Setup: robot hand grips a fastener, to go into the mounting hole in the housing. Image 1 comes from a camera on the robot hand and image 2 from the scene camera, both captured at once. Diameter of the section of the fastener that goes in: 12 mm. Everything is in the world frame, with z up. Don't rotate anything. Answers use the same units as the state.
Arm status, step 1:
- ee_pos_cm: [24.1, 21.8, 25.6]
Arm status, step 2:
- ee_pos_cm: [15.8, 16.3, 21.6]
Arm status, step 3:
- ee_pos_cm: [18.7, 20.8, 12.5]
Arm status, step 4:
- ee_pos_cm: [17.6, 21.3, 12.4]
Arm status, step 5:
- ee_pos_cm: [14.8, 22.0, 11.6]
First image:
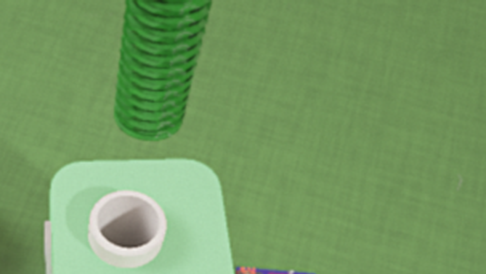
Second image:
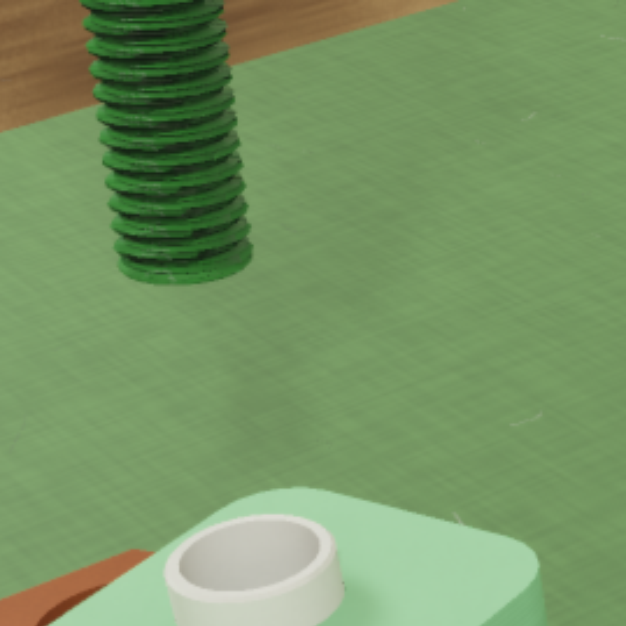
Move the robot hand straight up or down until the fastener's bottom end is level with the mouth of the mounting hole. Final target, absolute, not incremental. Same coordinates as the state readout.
[14.8, 22.0, 8.6]
